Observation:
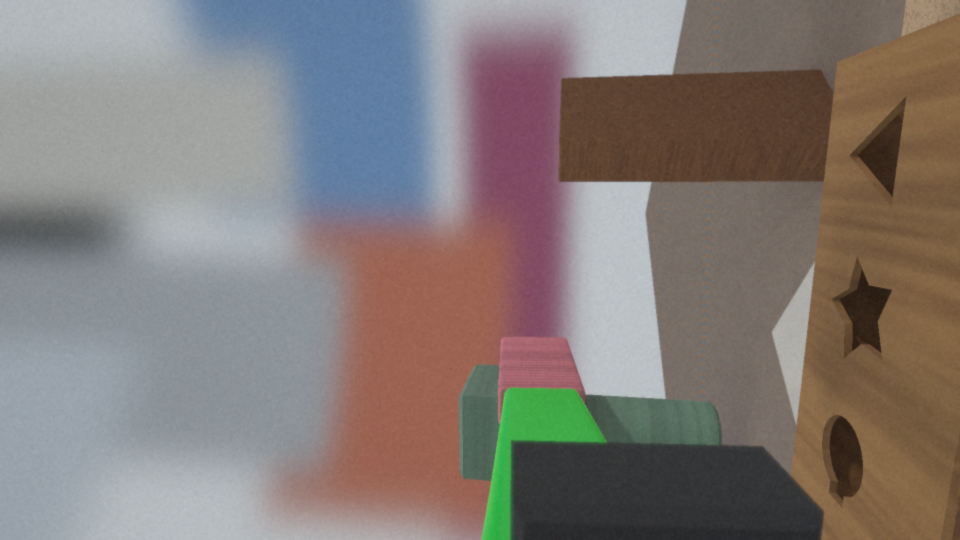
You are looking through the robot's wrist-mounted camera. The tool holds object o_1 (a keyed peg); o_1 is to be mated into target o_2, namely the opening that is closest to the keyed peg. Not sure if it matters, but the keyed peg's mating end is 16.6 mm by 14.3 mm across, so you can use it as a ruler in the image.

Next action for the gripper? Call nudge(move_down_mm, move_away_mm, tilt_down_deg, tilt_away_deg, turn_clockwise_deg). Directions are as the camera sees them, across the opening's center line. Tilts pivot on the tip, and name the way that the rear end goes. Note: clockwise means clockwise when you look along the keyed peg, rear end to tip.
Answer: nudge(2.6, -4.9, 0, 0, 1)
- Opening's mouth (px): (841, 455)
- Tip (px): (713, 434)
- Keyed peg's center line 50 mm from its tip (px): (494, 419)
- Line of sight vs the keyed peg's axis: 75°
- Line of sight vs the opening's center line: 65°
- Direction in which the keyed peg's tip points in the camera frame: [0.99, 0.02, -0.15]
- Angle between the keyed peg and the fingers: 96°
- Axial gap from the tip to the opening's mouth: 23.8 mm
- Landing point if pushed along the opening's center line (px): (828, 441)
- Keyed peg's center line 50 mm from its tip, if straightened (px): (494, 419)
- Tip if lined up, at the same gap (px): (720, 446)
